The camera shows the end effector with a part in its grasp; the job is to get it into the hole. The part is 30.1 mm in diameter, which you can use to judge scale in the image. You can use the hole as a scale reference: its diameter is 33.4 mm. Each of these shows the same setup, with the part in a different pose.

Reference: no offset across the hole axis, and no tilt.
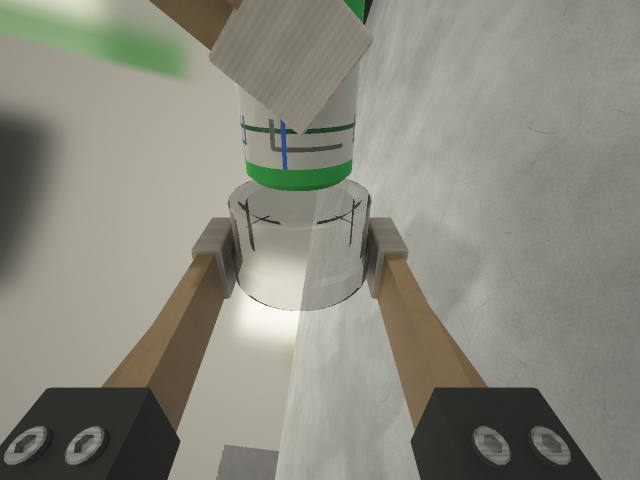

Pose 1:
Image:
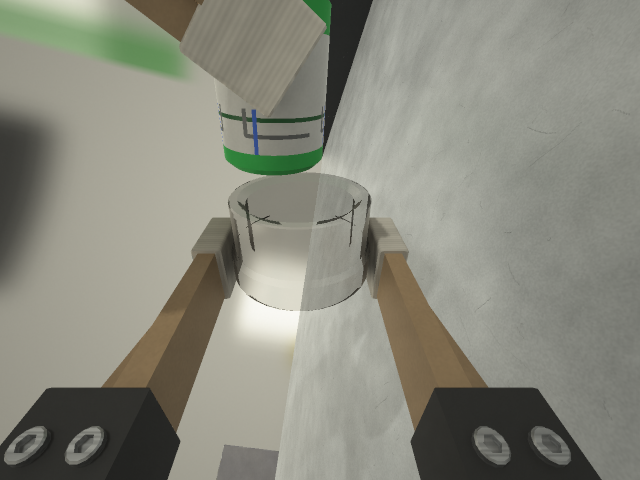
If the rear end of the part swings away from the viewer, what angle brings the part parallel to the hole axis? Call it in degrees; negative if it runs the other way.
2

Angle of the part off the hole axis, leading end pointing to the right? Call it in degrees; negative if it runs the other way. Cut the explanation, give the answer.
-2

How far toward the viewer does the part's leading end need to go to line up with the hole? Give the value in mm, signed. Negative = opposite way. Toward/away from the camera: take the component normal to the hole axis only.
9.6

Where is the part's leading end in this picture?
[274, 160]

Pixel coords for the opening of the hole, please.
[300, 193]

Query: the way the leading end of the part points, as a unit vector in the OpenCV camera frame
[-0.04, 0.84, 0.54]

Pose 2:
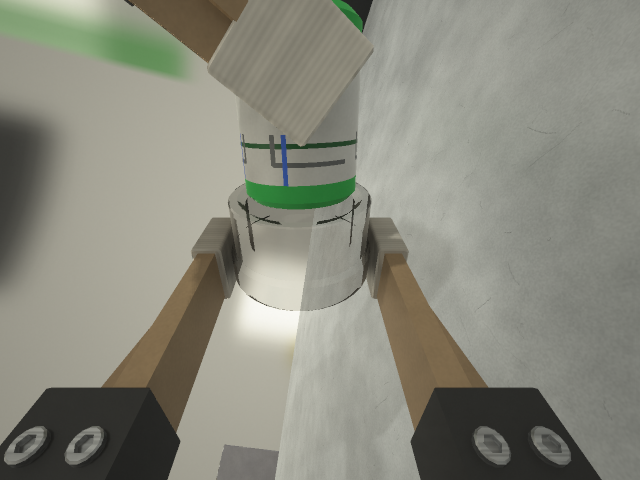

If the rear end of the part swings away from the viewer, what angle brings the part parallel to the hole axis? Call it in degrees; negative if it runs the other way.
-7

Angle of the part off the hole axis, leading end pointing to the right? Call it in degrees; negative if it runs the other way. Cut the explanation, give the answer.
1

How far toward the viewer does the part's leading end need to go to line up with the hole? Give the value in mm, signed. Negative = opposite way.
-5.4

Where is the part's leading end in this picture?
[301, 194]

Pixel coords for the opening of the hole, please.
[300, 193]

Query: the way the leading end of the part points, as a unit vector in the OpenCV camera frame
[0.02, 0.92, 0.39]
